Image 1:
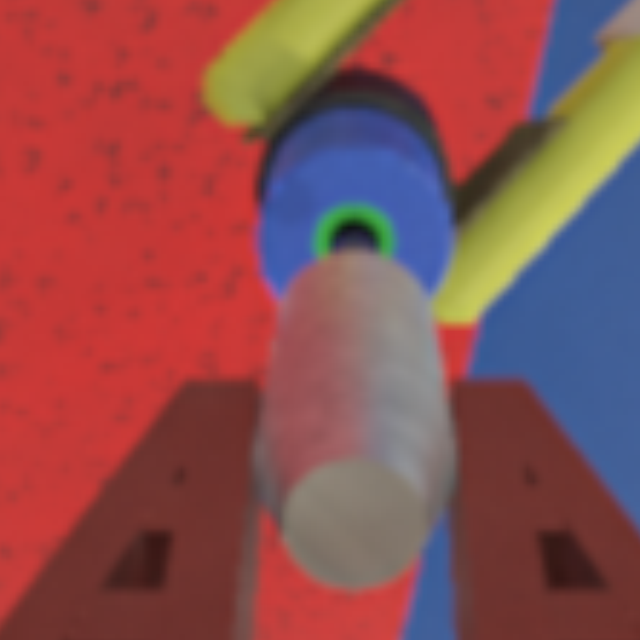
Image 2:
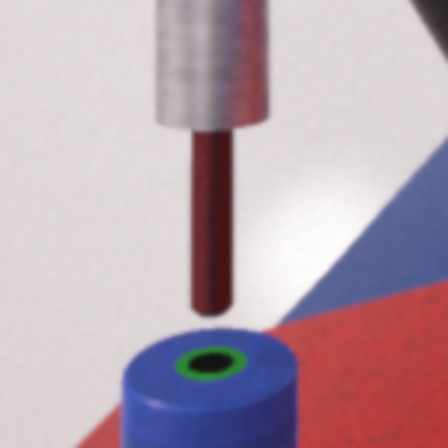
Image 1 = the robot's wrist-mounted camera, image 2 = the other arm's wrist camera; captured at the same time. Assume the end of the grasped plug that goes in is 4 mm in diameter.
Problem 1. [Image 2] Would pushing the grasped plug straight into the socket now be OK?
Yes. It's lined up and straight, so guide it straight in.
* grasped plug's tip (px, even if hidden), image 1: x=354, y=256
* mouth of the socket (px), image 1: x=354, y=242
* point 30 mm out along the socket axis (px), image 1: x=354, y=364
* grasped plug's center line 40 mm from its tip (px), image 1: x=354, y=456
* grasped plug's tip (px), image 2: x=212, y=311
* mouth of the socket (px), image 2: x=211, y=363
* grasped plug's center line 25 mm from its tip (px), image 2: x=212, y=42
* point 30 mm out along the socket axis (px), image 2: x=212, y=40
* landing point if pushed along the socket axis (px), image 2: x=211, y=363
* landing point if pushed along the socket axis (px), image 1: x=354, y=241

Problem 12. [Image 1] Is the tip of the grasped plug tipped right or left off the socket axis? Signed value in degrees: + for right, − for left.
0
